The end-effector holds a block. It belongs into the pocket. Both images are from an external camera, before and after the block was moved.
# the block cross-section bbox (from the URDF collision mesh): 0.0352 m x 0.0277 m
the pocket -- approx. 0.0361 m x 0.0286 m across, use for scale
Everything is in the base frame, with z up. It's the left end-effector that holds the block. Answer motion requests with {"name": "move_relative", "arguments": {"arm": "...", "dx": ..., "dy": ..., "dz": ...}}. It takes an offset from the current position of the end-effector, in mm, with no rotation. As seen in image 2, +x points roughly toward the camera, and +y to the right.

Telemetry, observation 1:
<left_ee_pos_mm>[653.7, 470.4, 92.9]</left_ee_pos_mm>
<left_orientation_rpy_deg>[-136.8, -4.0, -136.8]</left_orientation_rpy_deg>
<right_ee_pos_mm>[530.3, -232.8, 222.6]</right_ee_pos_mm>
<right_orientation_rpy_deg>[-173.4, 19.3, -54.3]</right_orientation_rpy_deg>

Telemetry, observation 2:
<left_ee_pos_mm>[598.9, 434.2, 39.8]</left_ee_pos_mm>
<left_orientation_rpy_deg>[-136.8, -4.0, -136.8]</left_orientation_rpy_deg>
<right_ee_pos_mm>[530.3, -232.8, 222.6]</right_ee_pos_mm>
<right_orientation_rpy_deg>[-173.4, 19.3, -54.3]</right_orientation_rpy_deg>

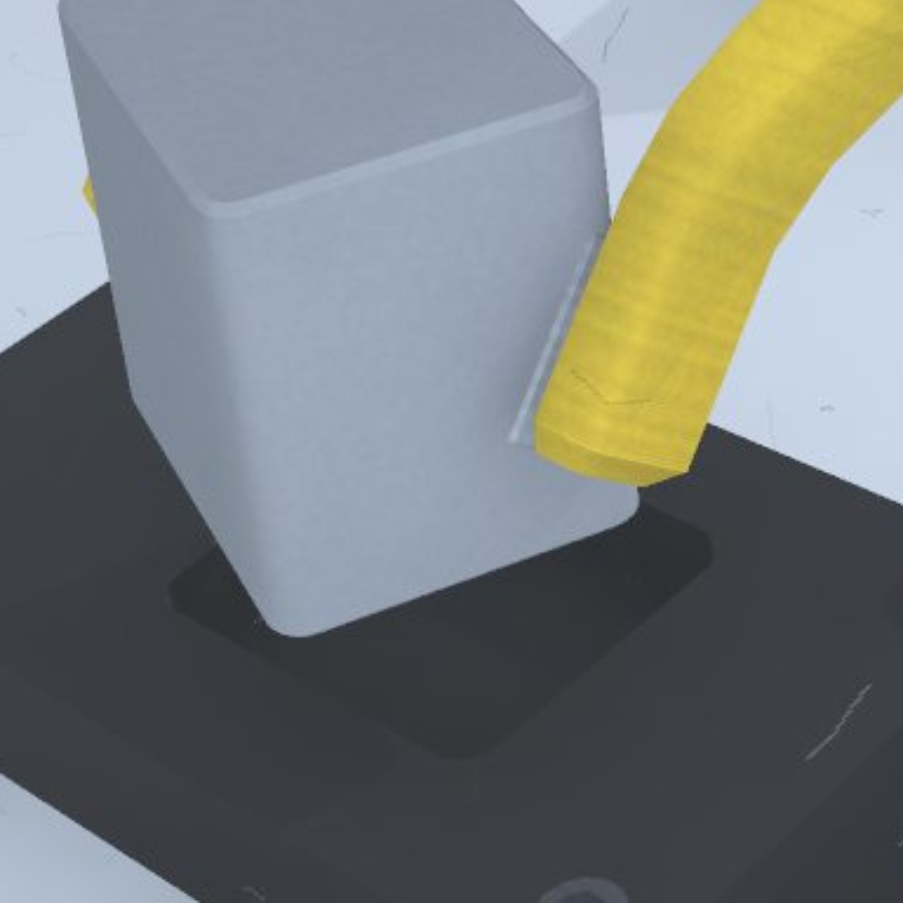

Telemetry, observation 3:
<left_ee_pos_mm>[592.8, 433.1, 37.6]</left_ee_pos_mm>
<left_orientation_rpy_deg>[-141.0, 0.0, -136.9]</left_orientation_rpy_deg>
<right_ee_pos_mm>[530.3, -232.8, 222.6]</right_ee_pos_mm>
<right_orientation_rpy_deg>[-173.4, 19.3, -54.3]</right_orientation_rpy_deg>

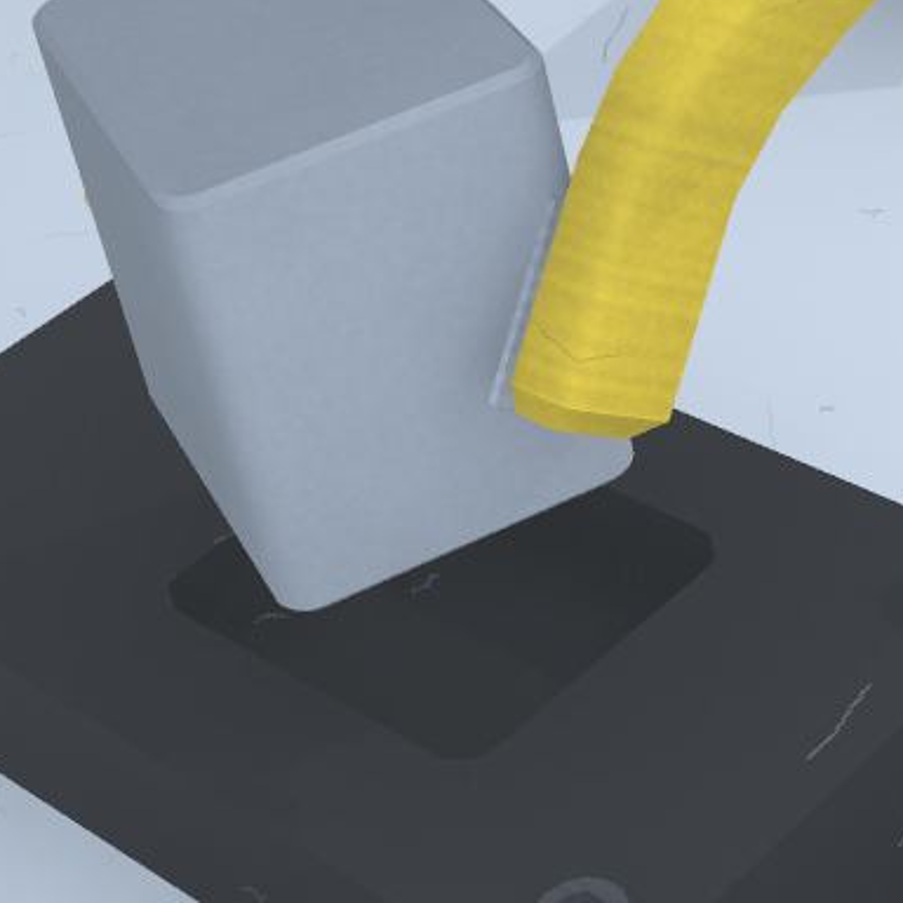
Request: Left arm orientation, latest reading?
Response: [-141.0, 0.0, -136.9]
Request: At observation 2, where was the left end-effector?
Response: [598.9, 434.2, 39.8]
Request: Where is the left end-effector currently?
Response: [592.8, 433.1, 37.6]
